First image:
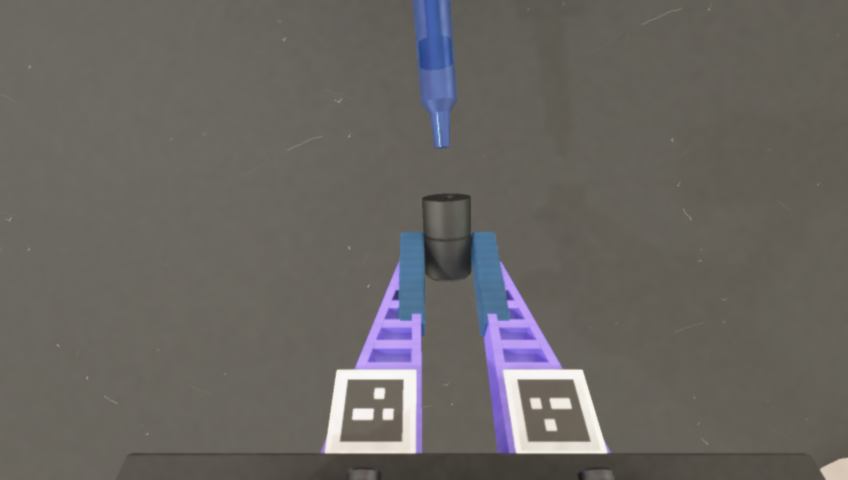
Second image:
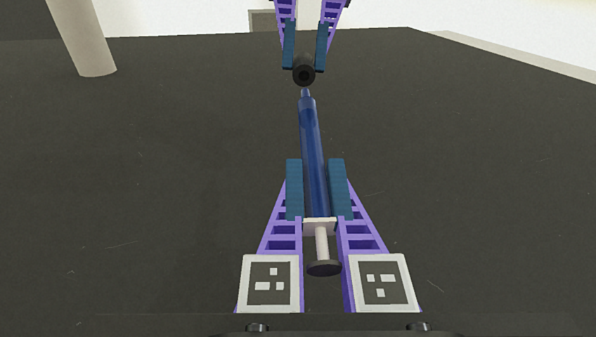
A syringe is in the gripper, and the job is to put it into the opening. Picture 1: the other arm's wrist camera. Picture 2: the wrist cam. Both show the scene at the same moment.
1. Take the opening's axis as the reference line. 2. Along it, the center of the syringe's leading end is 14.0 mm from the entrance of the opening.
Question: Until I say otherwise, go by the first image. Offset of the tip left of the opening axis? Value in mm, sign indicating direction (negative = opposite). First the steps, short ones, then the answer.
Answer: Tip at [442, 147], opening at [446, 197]
Gap along the axis ≈ 14.0 mm
Pushed straight in, it lands at [443, 195]
Its miss has a component of 2.3 px left
Scale that way ≈ 3.4 px/mm
Offset = 2.3 / 3.4 = 0.7 mm
So: 0.7
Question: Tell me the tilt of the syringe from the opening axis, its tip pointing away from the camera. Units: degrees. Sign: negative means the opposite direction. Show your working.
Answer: Tip at [442, 147]
30 mm back along its center line: [434, 36]
If it were straight, that would be at [439, 31]
The difference has a component of 3.7 px away from the camera
At about 0.95 px/mm, that's 3.7 / 0.95 = 3.9 mm
Its tail end leans asin(3.9 / 30) = 7° that way, so its tip points toward the camera
So: -7
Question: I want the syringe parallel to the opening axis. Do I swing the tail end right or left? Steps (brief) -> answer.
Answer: Tip at [442, 147]
30 mm back along its center line: [434, 36]
If it were straight, that would be at [439, 31]
The difference has a component of 5.4 px left
At about 3.69 px/mm, that's 5.4 / 3.69 = 1.5 mm
Its tail end leans asin(1.5 / 30) = 3° that way, so its tip points right
So: right
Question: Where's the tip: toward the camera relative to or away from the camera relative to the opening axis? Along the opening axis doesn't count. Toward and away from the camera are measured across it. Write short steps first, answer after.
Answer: The first image: tip at [442, 147], opening at [446, 197]
The second image: tip at [305, 91], opening at [303, 76]
Let g be the gap along the axis, d the offset away from the first image's camera, and s the offset to the right in the first image
s ≈ -0.7 mm
In the first image it looks 14.3 mm out along the axis: 0.99 g + 0.17 d = 14.3
In the second image it looks 8.4 mm out along the axis: 0.38 g + 0.9 d - 0.23 s = 8.4
Solving: g = 13.9 mm, d = 3.3 mm
So: away
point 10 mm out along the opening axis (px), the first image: [445, 162]
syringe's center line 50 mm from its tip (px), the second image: [311, 152]
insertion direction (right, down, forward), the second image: [0.00, -0.67, 0.74]
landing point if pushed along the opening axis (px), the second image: [304, 81]
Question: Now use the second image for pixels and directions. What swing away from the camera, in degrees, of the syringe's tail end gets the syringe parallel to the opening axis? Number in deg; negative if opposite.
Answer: -8
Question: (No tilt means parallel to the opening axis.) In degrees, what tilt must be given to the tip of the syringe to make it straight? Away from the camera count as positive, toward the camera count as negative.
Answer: +8°
